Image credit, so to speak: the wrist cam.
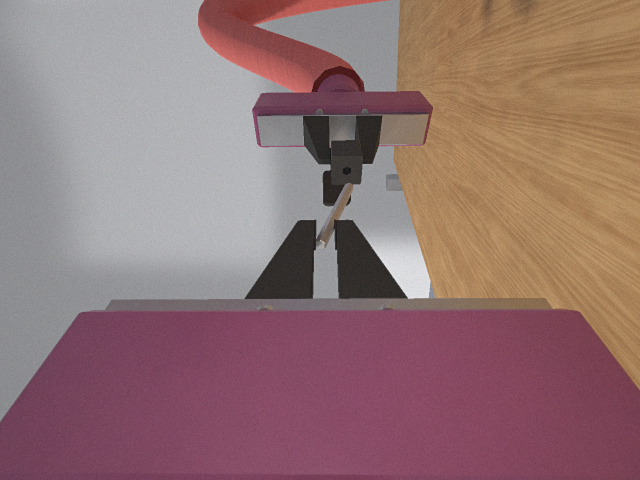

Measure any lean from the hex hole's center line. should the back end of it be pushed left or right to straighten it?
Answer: right
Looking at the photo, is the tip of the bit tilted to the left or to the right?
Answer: To the right.
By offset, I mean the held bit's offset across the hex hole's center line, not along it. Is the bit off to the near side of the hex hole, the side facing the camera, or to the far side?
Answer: near
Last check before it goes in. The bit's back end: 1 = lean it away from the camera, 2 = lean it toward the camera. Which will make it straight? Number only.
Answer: 1
